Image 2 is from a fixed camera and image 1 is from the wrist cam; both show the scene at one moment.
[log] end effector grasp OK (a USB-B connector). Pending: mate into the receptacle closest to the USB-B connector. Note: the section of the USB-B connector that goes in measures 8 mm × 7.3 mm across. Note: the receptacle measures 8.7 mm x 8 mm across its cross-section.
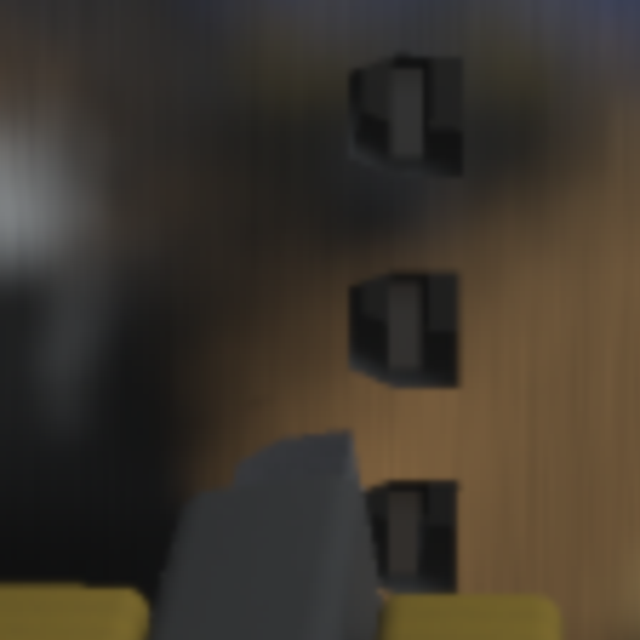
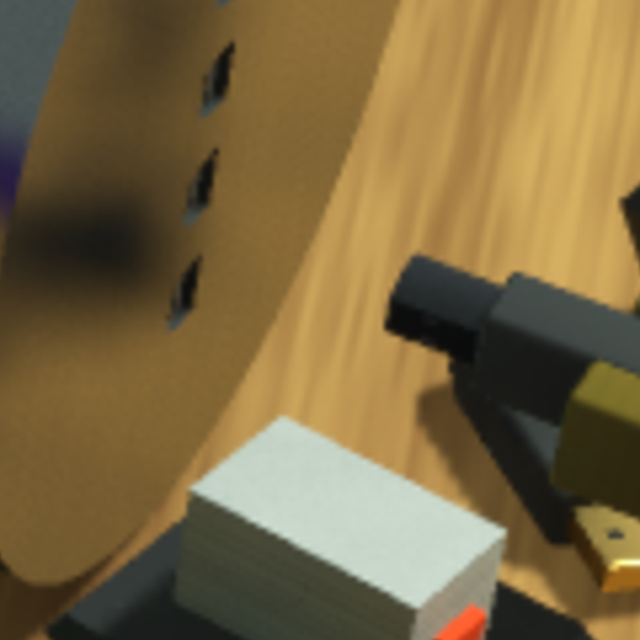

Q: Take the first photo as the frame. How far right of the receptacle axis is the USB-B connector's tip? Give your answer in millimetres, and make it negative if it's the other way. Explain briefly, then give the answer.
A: Leading end at [303, 495], receptacle at [404, 329]
Gap along the axis ≈ 27.9 mm
Pushed straight in, it lands at [343, 340]
Its miss has a component of 56.6 px left
Scale that way ≈ 14.1 px/mm
Offset = 56.6 / 14.1 = 4.0 mm
Final answer: -4.0

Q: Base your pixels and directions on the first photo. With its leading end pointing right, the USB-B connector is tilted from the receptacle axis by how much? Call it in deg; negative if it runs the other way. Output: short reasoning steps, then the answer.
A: Leading end at [303, 495]
10 mm back along its center line: [289, 567]
If it were straight, that would be at [286, 562]
The difference has a component of 4.4 px right
At about 17.11 px/mm, that's 4.4 / 17.11 = 0.3 mm
Its tail end leans asin(0.3 / 10) = 2° that way, so its leading end points left
Final answer: -2

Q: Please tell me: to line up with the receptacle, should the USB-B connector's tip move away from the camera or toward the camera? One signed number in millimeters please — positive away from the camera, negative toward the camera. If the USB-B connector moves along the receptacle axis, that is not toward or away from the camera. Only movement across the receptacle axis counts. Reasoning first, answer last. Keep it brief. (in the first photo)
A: The first photo: leading end at [303, 495], receptacle at [404, 329]
The second photo: leading end at [397, 294], receptacle at [200, 191]
Let g be the gap along the axis, d the offset away from the first photo's camera, and s the offset to the right in the first photo
s ≈ -4.0 mm
In the first photo it looks 11.1 mm out along the axis: 0.34 g + 0.94 d + 0.03 s = 11.1
In the second photo it looks 26.0 mm out along the axis: 0.96 g + 0.12 d + 0.26 s = 26.0
Solving: g = 27.9 mm, d = 1.8 mm
Final answer: -1.8

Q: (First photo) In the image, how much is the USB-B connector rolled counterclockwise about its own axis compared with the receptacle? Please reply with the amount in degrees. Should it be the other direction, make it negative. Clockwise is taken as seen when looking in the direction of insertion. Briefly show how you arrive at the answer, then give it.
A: Across its leading end, its midline runs from [245, 503] to [362, 487]
Matched to the receptacle, that would run from [244, 494] to [362, 496]
So it's rolled about 9° counterclockwise
Final answer: 9
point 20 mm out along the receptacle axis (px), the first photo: [382, 435]
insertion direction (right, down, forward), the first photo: [0.03, -0.20, 0.98]
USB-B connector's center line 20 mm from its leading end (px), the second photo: [554, 355]
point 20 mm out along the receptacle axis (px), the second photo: [352, 247]
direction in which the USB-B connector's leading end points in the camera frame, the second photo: [-0.90, -0.36, 0.26]
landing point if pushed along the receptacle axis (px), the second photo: [183, 214]

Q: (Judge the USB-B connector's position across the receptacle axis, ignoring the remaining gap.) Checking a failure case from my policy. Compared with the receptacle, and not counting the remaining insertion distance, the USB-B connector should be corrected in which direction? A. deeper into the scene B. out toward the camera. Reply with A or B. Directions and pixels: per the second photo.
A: A
